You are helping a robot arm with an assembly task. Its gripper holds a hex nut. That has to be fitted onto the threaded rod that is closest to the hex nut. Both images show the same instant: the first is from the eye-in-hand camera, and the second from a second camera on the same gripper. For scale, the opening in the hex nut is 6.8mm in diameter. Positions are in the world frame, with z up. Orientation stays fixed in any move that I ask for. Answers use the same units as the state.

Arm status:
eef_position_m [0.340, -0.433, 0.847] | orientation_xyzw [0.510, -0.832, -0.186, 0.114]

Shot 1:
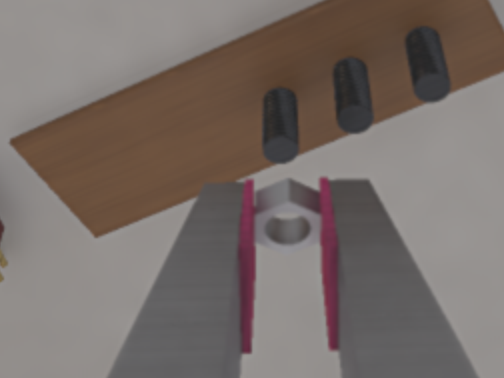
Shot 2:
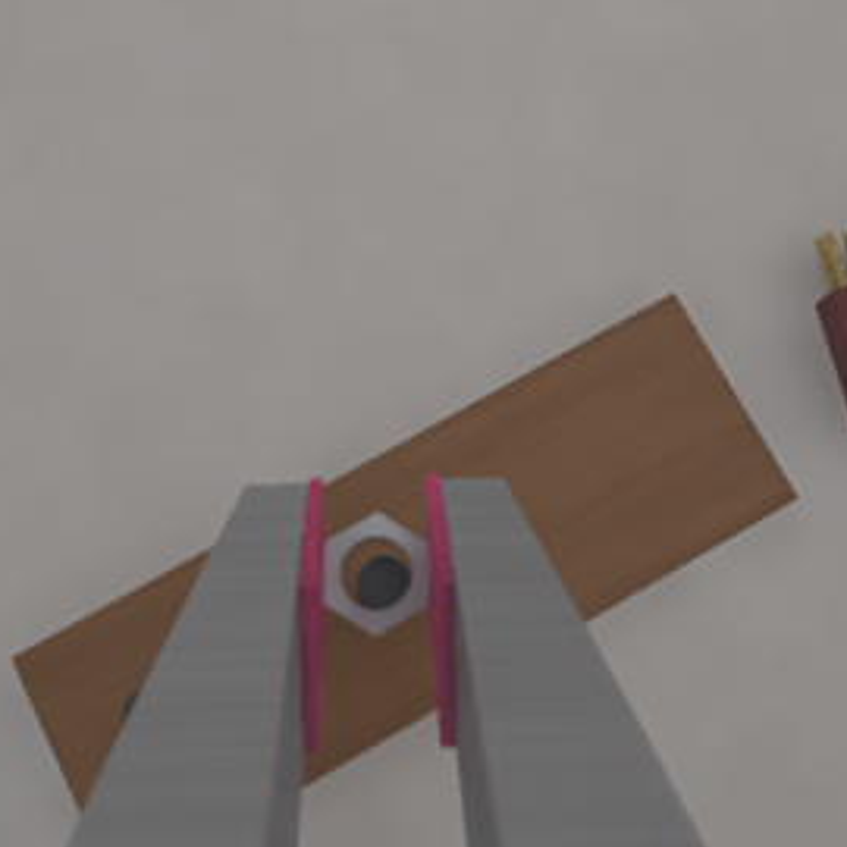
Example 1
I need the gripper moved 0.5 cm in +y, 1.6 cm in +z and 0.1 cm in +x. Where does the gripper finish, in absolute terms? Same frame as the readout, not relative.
[0.341, -0.428, 0.863]
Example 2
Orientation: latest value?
[0.510, -0.832, -0.186, 0.114]
